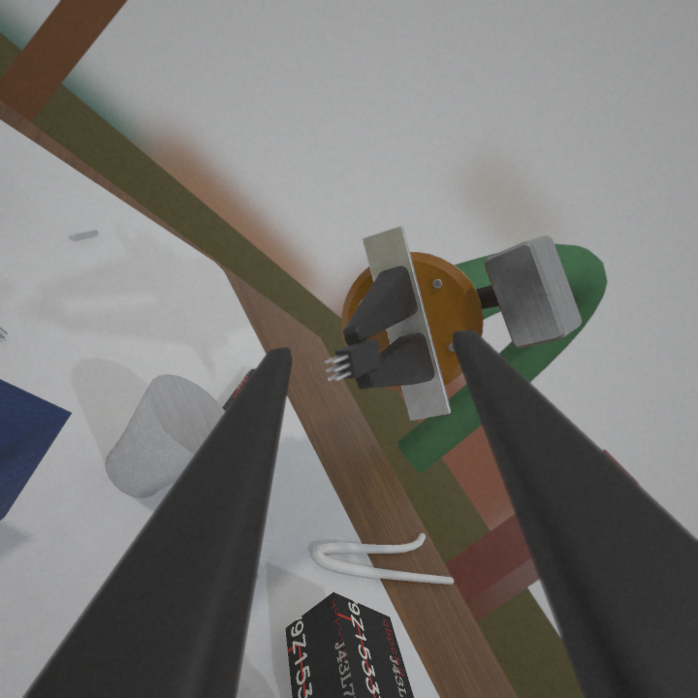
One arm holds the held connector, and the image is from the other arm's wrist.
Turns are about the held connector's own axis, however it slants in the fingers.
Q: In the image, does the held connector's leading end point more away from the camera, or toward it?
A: Toward
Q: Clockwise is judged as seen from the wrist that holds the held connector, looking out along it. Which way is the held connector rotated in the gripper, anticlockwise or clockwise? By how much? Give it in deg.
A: 7.6° anticlockwise
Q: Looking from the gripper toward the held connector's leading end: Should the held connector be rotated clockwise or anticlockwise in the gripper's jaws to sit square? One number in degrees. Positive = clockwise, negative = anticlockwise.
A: 7.6
